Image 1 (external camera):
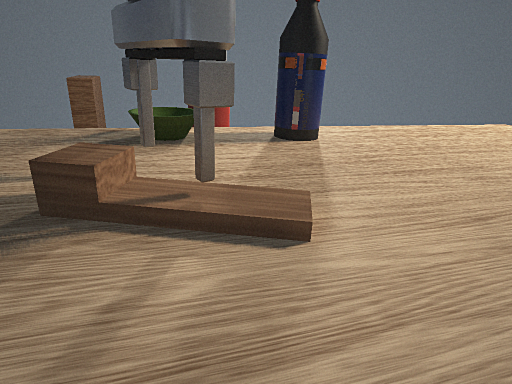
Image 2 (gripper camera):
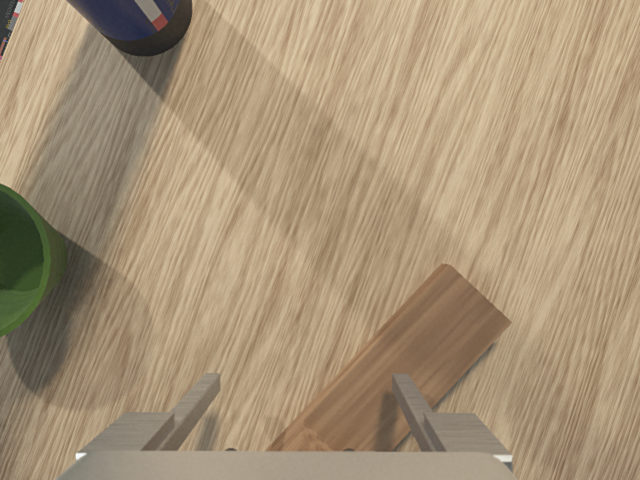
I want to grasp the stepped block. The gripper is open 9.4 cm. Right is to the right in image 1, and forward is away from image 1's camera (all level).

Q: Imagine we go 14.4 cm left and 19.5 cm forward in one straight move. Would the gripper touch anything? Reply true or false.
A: false
